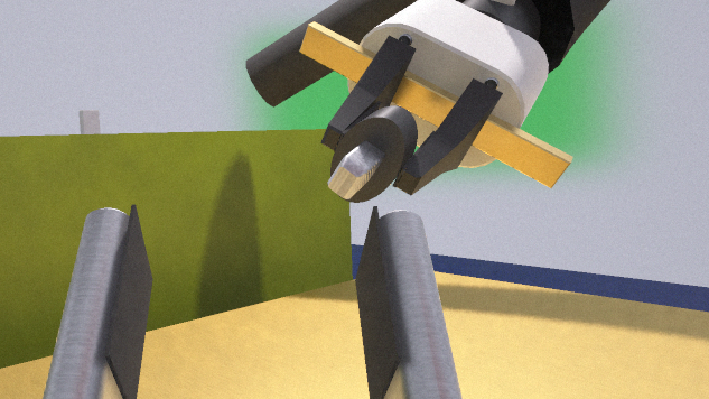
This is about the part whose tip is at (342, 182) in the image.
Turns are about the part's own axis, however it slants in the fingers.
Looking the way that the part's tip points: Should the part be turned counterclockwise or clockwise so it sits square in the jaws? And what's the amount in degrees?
clockwise, 6.3°
